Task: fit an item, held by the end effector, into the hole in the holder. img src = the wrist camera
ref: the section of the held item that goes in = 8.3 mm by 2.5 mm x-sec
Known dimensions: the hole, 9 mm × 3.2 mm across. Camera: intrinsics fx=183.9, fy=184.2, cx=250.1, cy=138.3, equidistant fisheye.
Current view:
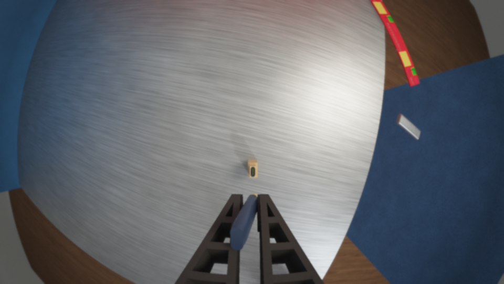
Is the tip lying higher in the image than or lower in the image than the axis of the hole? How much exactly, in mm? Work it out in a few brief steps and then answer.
Tip at (254,199), hole at (252,171)
Gap along the axis ≈ 77.0 mm
Pushed straight in, it lands at (252,172)
Its miss has a component of 0.2 px down in the image
Scale that way ≈ 0.99 px/mm
Offset = 0.2 / 0.99 = 0.2 mm
Final answer: lower, 0.2 mm

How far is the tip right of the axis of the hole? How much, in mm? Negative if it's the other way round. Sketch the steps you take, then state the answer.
Tip at (254,199), hole at (252,171)
Gap along the axis ≈ 77.0 mm
Pushed straight in, it lands at (252,172)
Its miss has a component of 0.0 px right
Scale that way ≈ 1.02 px/mm
Offset = 0.0 / 1.02 = 0.0 mm
Final answer: 0.0

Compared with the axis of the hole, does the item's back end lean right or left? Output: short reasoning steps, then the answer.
Tip at (254,199)
30 mm back along its center line: (244,222)
If it were straight, that would be at (256,223)
The difference has a component of 11.8 px left
At about 2.37 px/mm, that's 11.8 / 2.37 = 5.0 mm
Its back end leans asin(5.0 / 30) = 10° that way, so its tip points right
Final answer: left

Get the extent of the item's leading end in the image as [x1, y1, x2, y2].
[252, 192, 256, 206]

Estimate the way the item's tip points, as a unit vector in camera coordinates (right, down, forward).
[0.17, -0.02, 0.99]
